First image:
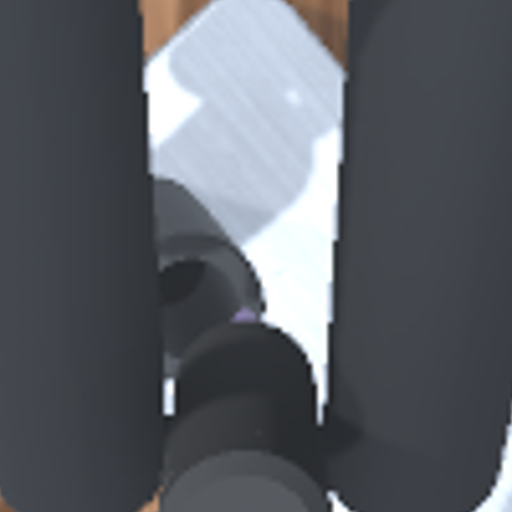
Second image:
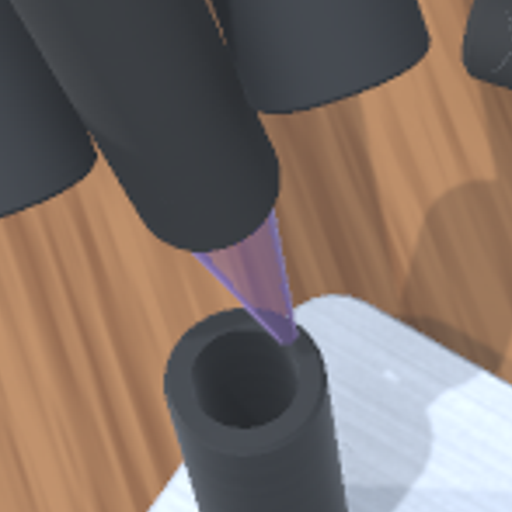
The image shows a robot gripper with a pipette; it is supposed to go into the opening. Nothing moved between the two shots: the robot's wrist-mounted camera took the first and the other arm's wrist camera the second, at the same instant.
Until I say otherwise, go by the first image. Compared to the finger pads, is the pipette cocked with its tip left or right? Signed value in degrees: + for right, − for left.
0

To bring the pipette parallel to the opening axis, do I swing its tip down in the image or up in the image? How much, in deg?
0 deg

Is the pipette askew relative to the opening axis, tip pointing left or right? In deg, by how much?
right, 8 deg

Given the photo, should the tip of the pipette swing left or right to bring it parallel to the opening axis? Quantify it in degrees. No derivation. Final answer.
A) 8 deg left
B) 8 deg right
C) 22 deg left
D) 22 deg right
A

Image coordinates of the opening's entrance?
(190, 310)

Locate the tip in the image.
(245, 319)

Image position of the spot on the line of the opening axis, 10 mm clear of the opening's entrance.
(206, 336)

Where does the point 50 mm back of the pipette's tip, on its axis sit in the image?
(245, 504)

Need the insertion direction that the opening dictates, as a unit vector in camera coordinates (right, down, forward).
[-0.14, -0.36, 0.92]

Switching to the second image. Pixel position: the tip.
(287, 335)

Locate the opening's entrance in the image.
(244, 378)

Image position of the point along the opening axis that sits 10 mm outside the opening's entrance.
(230, 315)

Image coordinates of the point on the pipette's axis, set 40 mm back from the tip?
(133, 43)

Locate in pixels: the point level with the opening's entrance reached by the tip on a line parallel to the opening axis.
(292, 364)

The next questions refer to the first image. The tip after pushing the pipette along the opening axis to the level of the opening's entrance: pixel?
(236, 307)
